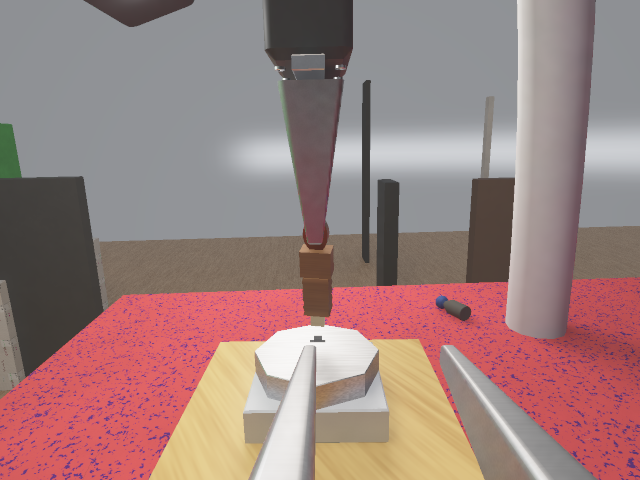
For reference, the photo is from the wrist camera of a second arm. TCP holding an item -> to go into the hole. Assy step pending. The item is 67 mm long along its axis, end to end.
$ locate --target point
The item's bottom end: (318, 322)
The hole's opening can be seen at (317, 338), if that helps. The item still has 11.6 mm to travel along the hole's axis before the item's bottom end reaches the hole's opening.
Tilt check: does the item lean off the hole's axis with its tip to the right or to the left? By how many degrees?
0°
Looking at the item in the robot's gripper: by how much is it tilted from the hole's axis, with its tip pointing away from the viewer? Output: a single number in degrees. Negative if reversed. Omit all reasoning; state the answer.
+10
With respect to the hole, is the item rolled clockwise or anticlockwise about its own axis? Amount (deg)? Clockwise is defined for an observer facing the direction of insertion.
Can't tell exactly from this view: somewhere between 39° clockwise and 4° clockwise. I'd look again from closer, or from another side.
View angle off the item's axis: 56°
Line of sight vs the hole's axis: 63°
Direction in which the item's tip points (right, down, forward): [0.02, 0.92, 0.39]
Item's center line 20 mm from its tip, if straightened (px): (318, 290)
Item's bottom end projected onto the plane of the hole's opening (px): (319, 340)
